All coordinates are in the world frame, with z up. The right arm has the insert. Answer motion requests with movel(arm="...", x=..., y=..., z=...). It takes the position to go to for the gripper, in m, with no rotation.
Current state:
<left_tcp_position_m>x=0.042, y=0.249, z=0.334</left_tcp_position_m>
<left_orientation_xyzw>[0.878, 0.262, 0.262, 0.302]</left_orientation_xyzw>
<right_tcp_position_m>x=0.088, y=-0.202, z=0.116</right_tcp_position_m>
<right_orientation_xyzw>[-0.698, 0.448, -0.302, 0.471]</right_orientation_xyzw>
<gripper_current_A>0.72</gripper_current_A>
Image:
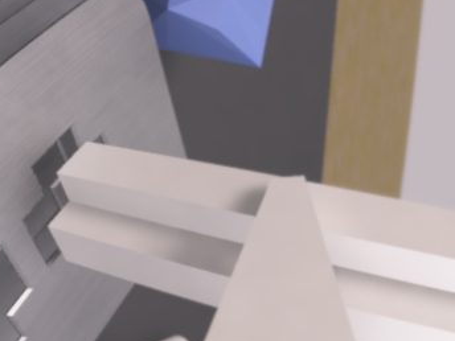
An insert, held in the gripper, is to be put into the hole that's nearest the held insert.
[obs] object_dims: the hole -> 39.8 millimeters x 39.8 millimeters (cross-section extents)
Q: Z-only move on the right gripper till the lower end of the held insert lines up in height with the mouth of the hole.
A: movel(arm="right", x=0.088, y=-0.202, z=0.110)
